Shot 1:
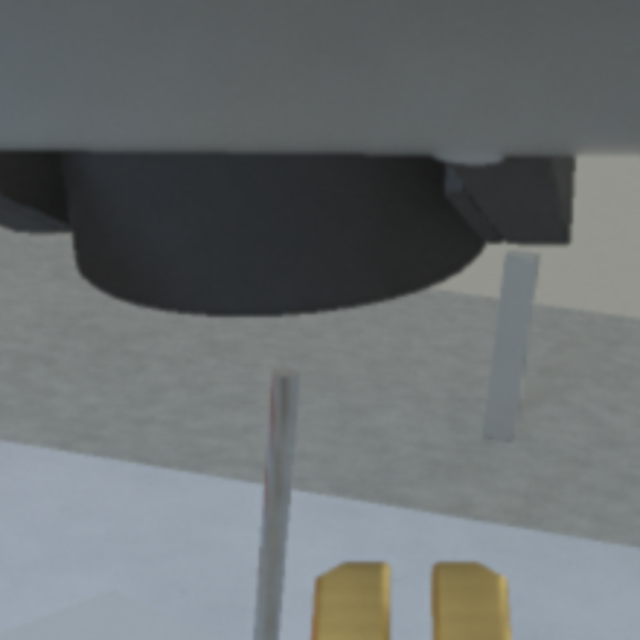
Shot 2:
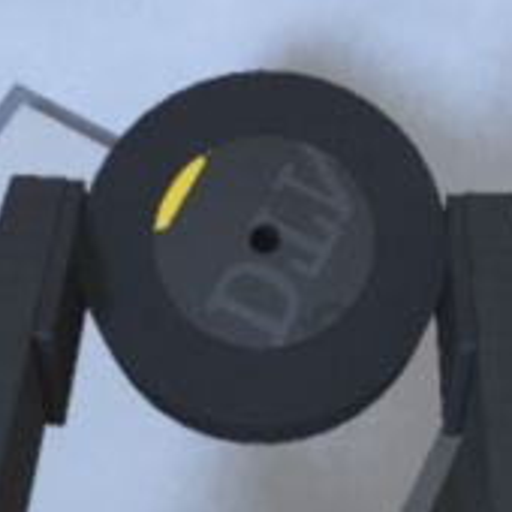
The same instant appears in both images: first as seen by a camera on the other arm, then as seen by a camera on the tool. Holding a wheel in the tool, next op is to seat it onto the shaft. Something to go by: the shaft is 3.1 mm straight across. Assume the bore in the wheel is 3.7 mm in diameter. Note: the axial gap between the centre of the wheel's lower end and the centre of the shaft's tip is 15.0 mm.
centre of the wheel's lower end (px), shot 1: [283, 250]
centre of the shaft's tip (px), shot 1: [286, 372]
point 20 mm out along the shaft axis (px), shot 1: [300, 194]
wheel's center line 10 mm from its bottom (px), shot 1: [276, 155]
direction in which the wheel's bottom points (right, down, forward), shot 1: [0.04, 0.91, 0.41]
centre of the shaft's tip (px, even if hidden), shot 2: [254, 274]
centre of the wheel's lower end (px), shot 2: [266, 274]
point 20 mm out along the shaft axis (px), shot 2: [271, 218]
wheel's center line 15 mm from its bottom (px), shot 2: [265, 242]
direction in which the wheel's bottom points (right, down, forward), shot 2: [-0.09, 0.38, 0.92]
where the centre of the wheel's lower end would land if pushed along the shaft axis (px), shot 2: [253, 313]
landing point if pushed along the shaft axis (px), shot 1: [273, 386]

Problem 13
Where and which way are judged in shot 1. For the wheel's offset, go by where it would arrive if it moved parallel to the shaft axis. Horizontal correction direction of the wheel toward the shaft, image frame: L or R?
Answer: R

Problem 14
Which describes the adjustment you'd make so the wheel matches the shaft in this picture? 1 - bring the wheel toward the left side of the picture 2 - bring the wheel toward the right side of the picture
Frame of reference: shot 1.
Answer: 2

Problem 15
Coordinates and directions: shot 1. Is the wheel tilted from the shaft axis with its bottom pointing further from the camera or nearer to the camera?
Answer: further

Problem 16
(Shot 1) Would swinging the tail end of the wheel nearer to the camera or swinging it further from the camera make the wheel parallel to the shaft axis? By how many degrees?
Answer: further, 5 deg

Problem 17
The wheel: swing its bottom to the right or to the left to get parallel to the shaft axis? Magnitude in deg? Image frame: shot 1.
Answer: left, 8 deg

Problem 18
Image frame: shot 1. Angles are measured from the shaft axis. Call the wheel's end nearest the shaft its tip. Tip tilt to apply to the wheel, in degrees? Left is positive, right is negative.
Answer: +8°

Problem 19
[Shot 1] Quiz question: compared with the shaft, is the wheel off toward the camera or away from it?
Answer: Toward it

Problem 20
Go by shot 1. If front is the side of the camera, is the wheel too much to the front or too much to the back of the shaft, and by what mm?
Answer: Too much to the front, 5.5 mm.
